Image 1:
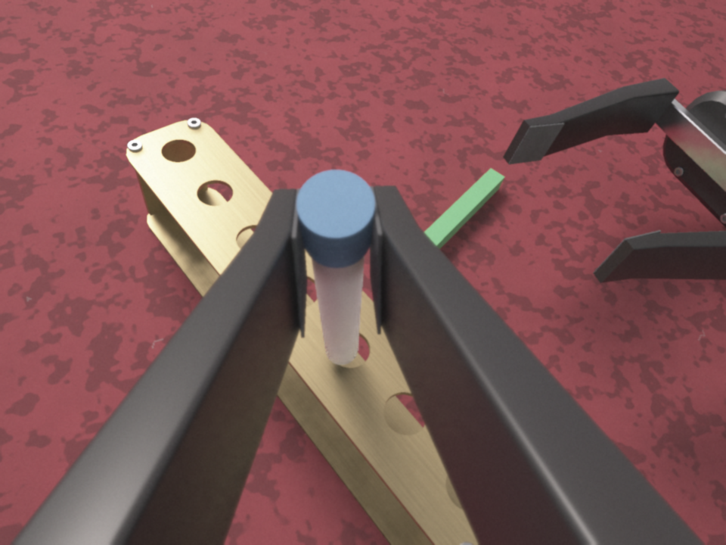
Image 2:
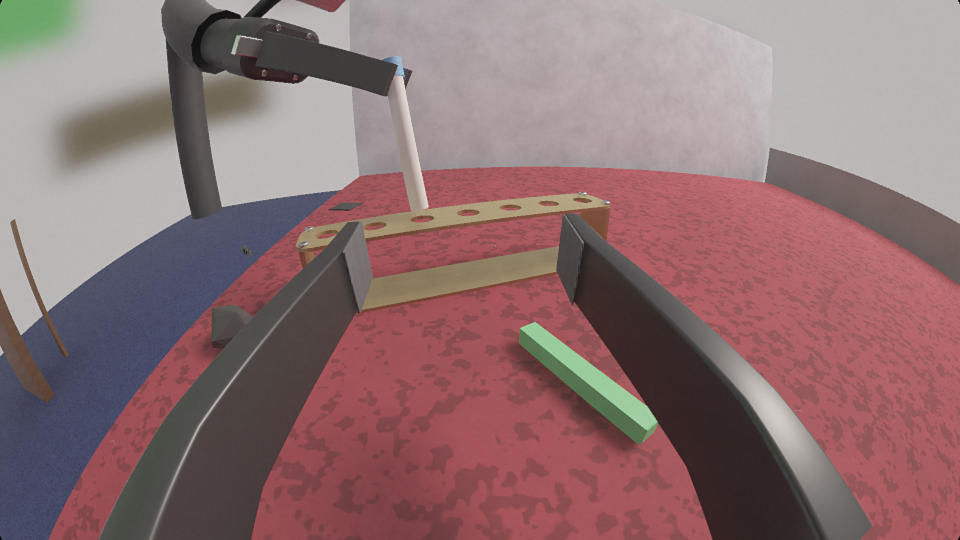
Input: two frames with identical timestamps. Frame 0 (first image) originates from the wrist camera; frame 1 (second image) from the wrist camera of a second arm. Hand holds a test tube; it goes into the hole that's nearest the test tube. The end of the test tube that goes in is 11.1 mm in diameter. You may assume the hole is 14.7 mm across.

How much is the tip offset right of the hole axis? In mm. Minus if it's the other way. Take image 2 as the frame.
-1.0

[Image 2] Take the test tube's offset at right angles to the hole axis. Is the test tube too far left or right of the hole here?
left

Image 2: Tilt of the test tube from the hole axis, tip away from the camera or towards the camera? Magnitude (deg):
11.2 degrees towards

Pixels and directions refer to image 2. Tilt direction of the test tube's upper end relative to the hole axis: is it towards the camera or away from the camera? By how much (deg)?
11.2 degrees away

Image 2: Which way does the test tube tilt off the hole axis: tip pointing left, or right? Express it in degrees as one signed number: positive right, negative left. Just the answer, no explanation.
7.5

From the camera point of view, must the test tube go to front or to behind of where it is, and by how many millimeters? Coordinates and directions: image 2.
To front, 4.2 mm

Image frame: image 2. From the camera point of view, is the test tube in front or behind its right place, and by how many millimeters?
Behind, 4.2 mm
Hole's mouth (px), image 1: x=349, y=348
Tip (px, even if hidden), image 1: x=341, y=349
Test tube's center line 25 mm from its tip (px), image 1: x=340, y=327
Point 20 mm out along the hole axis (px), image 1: x=356, y=320
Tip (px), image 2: x=420, y=209
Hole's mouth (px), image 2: x=422, y=218
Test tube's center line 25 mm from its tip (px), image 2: x=411, y=170
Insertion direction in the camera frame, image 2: [0.02, 0.90, 0.44]
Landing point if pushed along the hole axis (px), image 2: x=420, y=216
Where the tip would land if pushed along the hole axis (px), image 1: x=340, y=355

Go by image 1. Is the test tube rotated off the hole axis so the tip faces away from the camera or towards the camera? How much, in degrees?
13.0 degrees away

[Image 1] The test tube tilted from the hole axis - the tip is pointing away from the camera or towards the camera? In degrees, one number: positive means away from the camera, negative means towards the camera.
13.0
